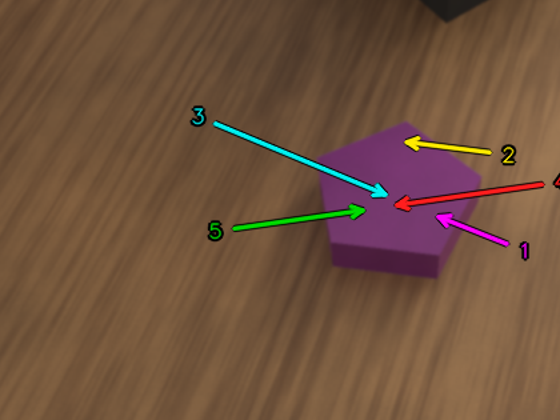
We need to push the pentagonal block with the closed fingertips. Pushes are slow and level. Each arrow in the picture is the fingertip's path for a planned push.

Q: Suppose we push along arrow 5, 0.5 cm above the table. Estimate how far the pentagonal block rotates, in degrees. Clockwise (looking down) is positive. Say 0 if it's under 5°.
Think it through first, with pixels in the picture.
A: The push goes from (234, 228) to (362, 210).
In the picture, it goes mostly right.
The center of mass is at (394, 201).
The push's line passes through the center of mass.
Pushing right, through the center of mass, slides it with almost no turn.
Answer: 0
